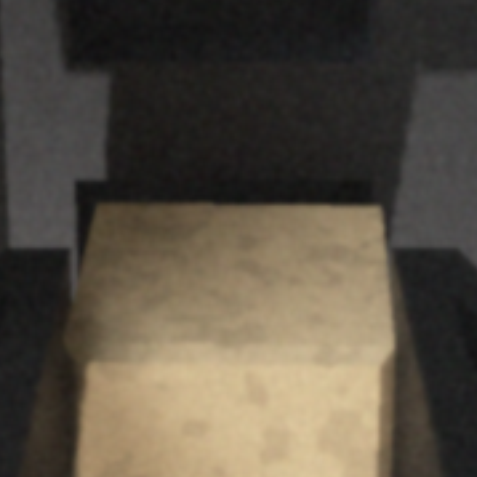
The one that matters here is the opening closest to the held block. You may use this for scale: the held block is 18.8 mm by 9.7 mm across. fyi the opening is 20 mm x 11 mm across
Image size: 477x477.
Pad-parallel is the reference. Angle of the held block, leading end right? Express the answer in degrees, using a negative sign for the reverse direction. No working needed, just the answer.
2

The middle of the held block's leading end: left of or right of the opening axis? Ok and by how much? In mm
right, 1.1 mm

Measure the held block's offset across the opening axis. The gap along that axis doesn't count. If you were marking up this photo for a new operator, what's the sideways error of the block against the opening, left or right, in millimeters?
Right, 1.1 mm

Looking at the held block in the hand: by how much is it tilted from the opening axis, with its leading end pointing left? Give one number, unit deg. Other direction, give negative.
-2
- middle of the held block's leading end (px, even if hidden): x=239, y=267
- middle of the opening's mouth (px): x=223, y=254
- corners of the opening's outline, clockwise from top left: x=74, y=179, x=372, y=179, x=368, y=327, x=78, y=327
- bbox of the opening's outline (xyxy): [74, 179, 372, 327]
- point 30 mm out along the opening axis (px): x=221, y=464
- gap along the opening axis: 2.3 mm
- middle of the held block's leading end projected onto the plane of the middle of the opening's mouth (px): x=239, y=254
